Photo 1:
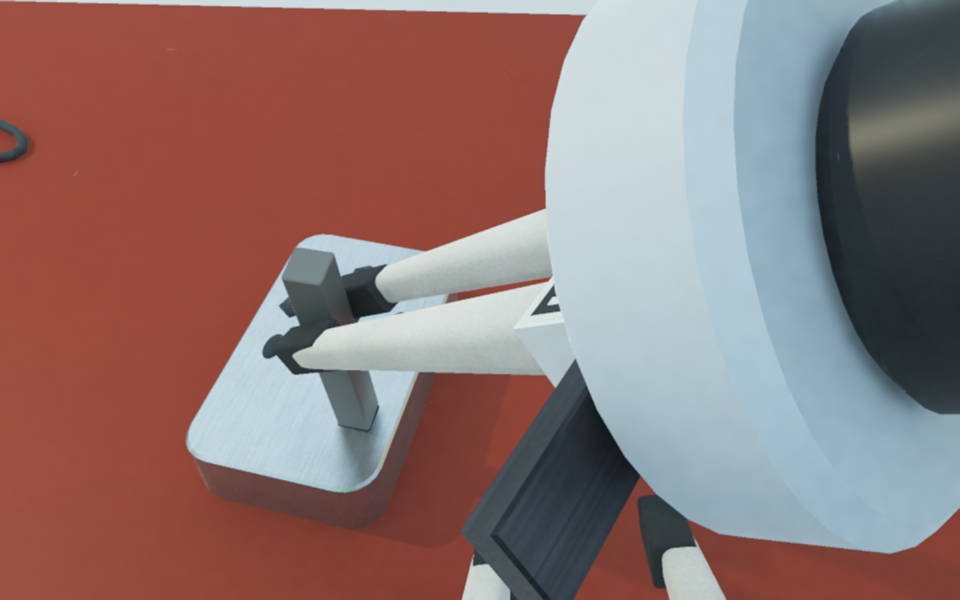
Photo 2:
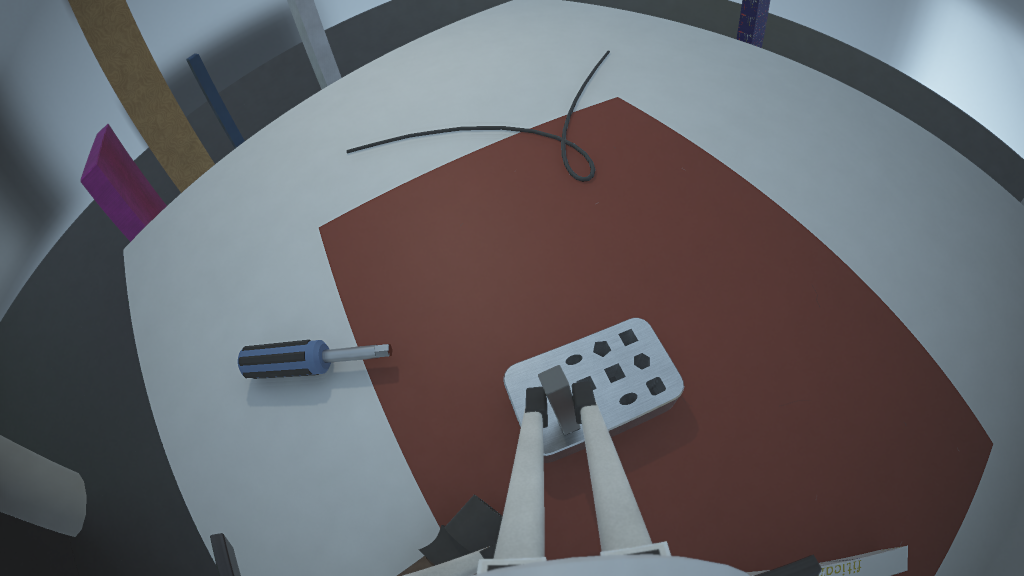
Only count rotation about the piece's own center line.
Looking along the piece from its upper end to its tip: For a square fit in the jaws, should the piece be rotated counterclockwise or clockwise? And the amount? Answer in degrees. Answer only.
clockwise, 18.1°
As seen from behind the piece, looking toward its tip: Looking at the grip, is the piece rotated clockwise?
no
